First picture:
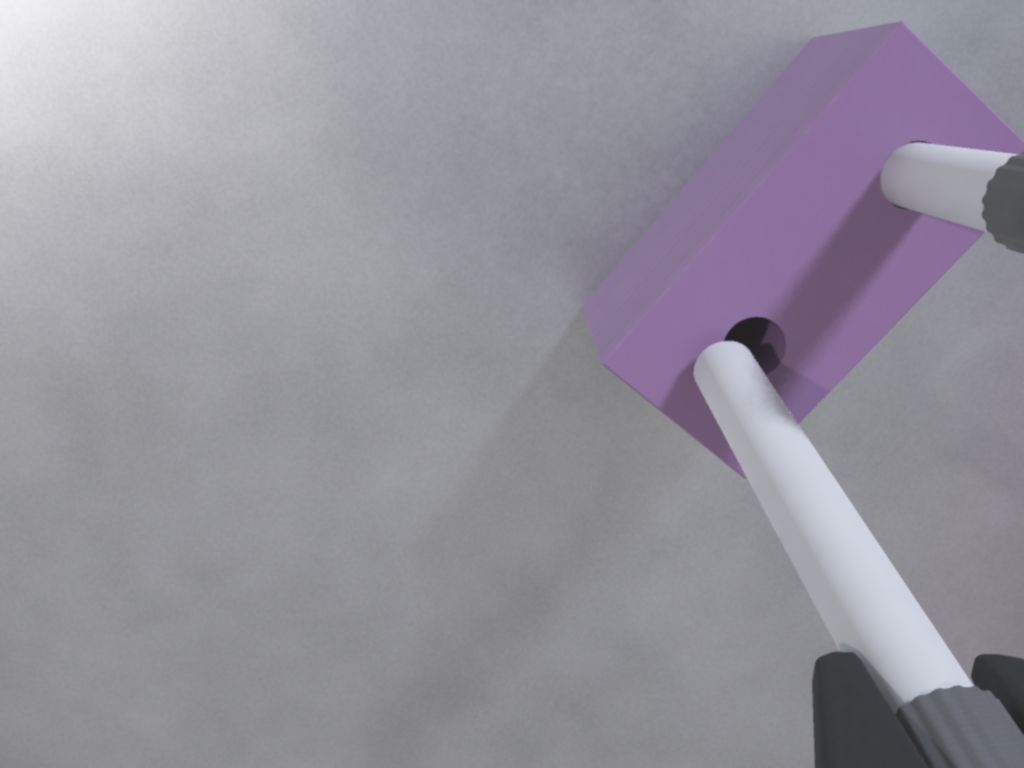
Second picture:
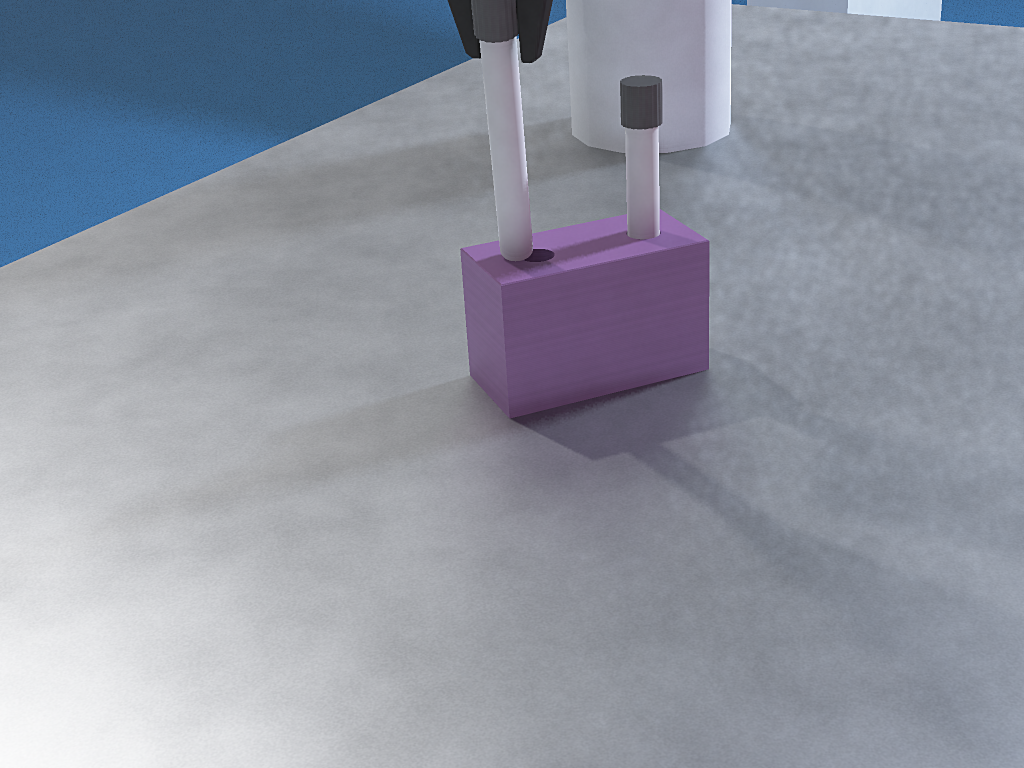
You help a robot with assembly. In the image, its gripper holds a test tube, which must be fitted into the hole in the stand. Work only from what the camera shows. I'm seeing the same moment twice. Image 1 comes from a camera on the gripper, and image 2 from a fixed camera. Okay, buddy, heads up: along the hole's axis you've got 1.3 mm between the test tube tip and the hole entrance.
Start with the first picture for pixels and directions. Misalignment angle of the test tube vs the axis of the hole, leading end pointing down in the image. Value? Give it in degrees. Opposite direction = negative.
-13
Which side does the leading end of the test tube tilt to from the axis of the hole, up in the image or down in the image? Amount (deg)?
13 degrees up
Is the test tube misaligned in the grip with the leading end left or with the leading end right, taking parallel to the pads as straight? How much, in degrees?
6 degrees left
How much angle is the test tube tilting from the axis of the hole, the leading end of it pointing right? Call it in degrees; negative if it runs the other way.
-6
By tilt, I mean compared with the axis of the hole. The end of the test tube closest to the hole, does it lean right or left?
It leans left.
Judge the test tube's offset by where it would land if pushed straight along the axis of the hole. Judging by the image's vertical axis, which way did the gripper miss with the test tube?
Down
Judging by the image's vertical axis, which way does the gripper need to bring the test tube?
Up
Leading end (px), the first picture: (721,365)
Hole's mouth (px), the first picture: (754,347)
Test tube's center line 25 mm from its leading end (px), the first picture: (770,446)
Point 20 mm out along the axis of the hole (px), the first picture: (786,382)
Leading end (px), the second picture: (516,252)
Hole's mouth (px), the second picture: (537,255)
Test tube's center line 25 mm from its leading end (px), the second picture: (511,185)
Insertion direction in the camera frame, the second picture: [0.06, 0.89, 0.45]
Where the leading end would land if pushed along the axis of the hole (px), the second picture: (517,256)
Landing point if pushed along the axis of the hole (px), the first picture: (720,363)
